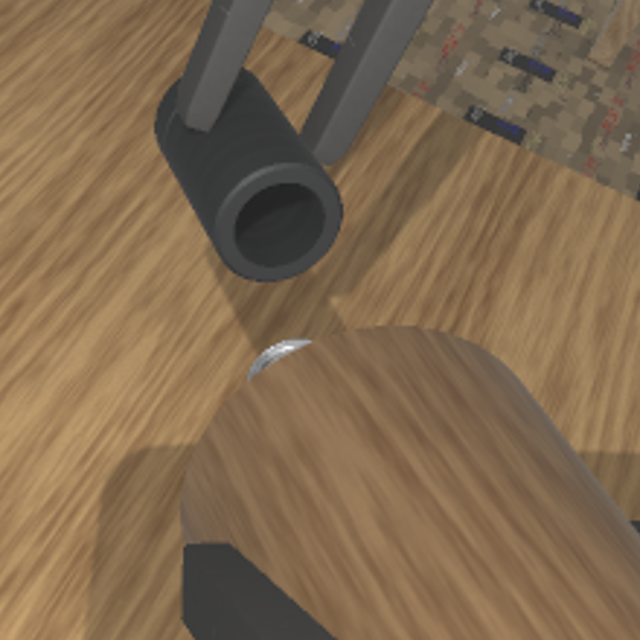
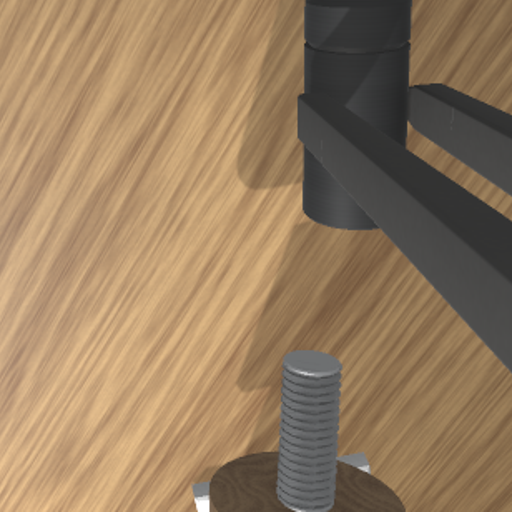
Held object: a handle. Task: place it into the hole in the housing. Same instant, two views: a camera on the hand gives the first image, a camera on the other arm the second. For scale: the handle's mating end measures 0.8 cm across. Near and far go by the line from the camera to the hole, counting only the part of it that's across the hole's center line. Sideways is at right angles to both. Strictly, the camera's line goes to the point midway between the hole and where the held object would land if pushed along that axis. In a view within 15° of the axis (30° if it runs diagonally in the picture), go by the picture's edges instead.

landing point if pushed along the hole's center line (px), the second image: [314, 202]
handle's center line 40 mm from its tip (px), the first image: [442, 625]
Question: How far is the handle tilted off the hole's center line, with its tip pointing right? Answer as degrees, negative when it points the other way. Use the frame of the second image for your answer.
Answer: 2
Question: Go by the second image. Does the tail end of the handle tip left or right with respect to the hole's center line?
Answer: left
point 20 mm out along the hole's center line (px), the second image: [349, 355]
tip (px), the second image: [312, 360]
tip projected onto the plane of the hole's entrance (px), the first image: [225, 261]
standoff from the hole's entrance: 23.2 mm
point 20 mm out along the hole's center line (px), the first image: [341, 323]
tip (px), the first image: [291, 379]
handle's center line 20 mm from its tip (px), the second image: [305, 493]
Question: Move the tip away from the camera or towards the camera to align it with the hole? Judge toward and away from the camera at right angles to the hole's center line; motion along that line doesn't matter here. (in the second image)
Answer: towards
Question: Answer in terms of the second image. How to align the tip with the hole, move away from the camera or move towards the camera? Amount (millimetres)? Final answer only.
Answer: towards, 3.3 mm
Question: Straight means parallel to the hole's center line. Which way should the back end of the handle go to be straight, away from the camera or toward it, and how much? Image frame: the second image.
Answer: Away from the camera, 5 degrees.
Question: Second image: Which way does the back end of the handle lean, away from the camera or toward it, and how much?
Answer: Toward the camera, 5 degrees.
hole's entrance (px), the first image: [279, 225]
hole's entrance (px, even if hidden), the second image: [352, 213]
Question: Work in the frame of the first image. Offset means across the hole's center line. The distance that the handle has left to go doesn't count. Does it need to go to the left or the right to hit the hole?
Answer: right
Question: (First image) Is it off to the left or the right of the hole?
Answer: left
